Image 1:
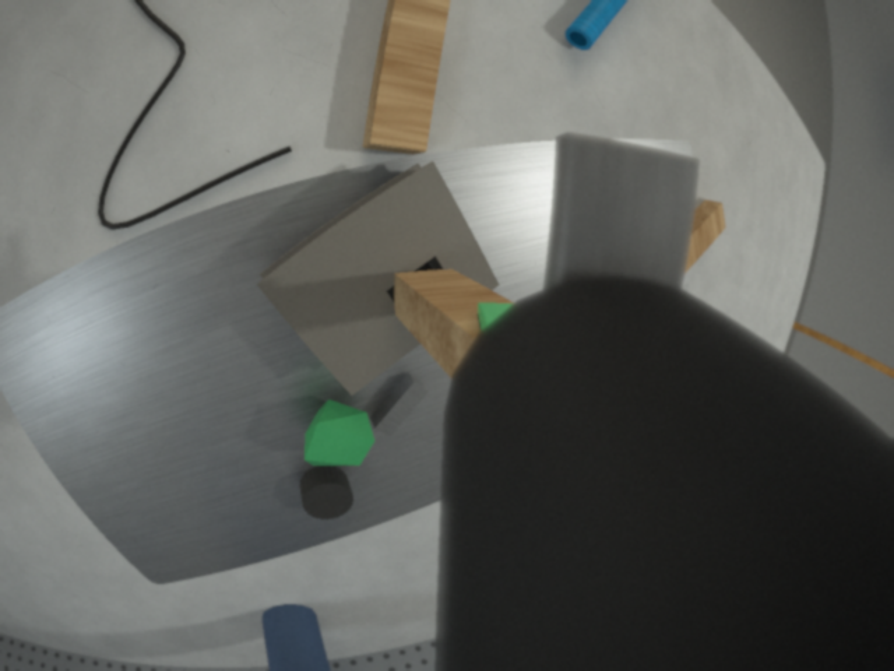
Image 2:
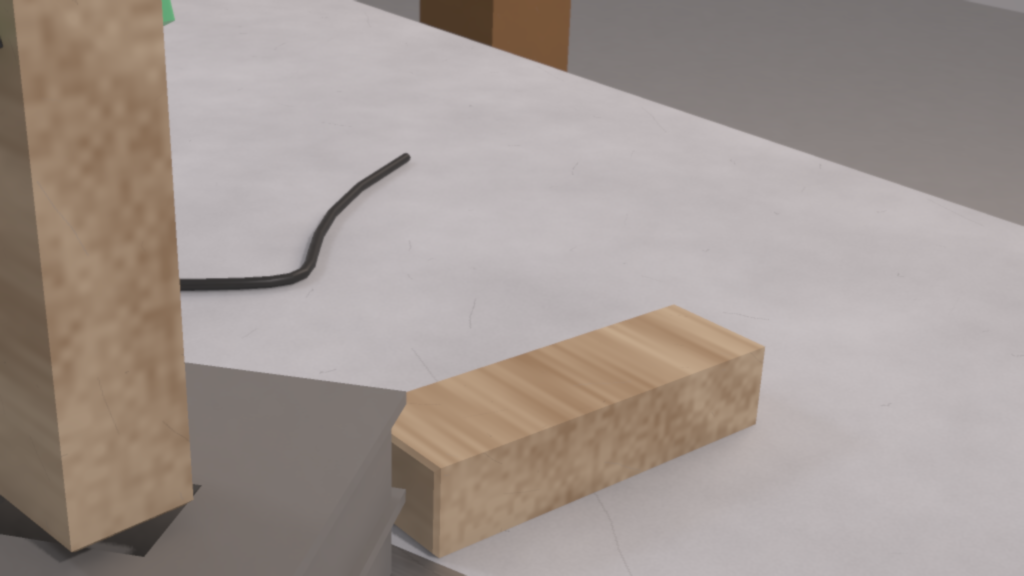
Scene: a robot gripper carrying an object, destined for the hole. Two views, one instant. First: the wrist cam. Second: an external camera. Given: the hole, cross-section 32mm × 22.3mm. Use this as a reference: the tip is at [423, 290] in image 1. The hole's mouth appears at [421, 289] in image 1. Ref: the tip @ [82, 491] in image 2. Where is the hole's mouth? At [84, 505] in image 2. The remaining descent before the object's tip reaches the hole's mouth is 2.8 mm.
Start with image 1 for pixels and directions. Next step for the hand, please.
Twist the object 32 degrees counterclockwise, as seen from its rear end. Then push it straight in.
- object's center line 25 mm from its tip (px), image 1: [441, 304]
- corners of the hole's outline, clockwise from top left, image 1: [386, 291], [435, 255], [454, 288], [407, 322]
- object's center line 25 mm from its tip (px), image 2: [69, 355]
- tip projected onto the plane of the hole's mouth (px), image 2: [84, 505]
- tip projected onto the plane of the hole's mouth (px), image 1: [421, 289]
